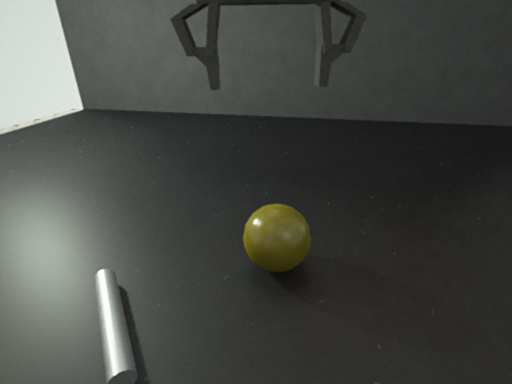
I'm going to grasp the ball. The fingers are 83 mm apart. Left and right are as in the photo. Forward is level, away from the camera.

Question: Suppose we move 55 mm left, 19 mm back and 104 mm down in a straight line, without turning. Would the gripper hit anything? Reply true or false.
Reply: false
